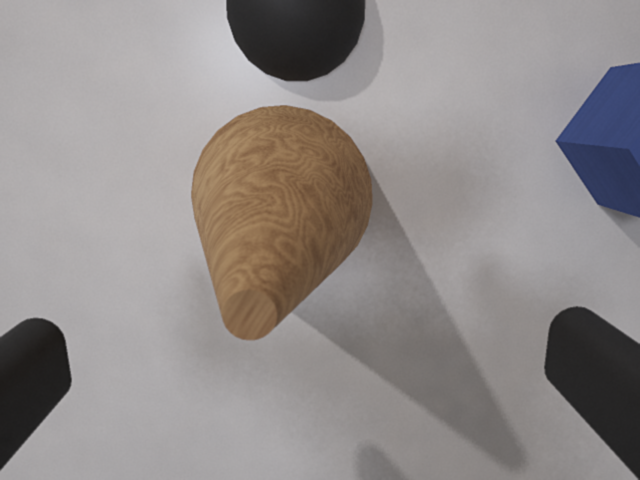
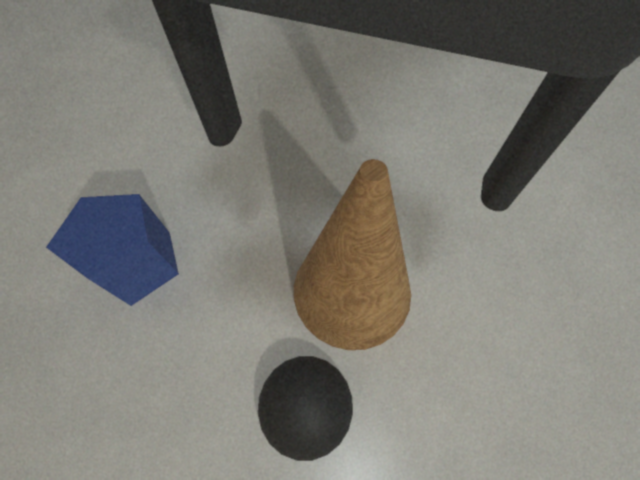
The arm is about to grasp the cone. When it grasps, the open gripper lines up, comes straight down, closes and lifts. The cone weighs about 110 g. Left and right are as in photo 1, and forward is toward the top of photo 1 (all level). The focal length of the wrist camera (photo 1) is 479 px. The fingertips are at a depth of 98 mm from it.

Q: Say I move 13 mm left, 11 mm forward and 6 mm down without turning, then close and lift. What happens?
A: It's held firmly, and lifts cleanly.

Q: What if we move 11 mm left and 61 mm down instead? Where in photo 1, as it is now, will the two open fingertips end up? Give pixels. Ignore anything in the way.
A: (124, 266) and (421, 260)

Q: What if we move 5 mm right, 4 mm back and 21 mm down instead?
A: (135, 331) and (523, 322)
